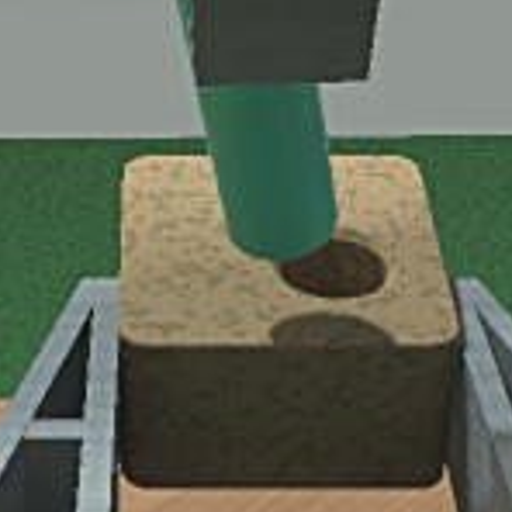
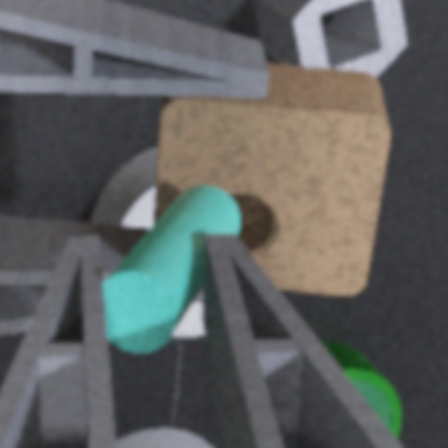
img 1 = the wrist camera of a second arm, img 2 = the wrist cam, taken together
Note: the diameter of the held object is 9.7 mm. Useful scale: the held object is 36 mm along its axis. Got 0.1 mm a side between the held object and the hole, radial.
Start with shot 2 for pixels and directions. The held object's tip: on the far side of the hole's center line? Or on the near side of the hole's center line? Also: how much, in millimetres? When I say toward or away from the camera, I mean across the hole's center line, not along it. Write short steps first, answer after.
Shot 2: leading end at (205, 218), hole at (238, 227)
Shot 1: leading end at (282, 219), hole at (333, 261)
Let g be the gap along the axis, d the offset away from shot 2's camera, and s the offset to the right in shot 2
s ≈ -4.7 mm
In shot 2 it looks -1.1 mm out along the axis: 0.49 g + 0.87 d + 0.02 s = -1.1
In shot 1 it looks 3.3 mm out along the axis: 0.83 g + 0.1 d + 0.55 s = 3.3
Solving: g = 7.8 mm, d = -5.5 mm
Answer: Near side, 5.5 mm
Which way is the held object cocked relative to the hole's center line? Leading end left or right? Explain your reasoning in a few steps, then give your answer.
Leading end at (205, 218)
30 mm back along its center line: (148, 294)
If it were straight, that would be at (197, 343)
The difference has a component of 50.2 px left
At about 8.59 px/mm, that's 50.2 / 8.59 = 5.8 mm
Its rear end leans asin(5.8 / 30) = 11° that way, so its leading end points right
Answer: Right
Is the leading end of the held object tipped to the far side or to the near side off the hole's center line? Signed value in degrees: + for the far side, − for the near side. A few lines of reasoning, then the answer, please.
Leading end at (205, 218)
30 mm back along its center line: (148, 294)
If it were straight, that would be at (197, 343)
The difference has a component of 40.8 px to the near side
At about 7.18 px/mm, that's 40.8 / 7.18 = 5.7 mm
Its rear end leans asin(5.7 / 30) = 11° that way, so its leading end points to the far side
Answer: 11
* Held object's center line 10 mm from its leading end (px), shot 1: (266, 133)
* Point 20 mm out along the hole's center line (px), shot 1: (346, 64)
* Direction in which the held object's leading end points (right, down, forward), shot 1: [0.18, 0.72, 0.67]
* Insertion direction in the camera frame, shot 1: [0.00, 0.86, 0.52]
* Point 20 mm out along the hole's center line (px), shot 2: (237, 302)
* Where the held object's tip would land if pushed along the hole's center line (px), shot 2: (207, 192)
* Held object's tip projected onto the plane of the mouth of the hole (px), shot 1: (278, 293)
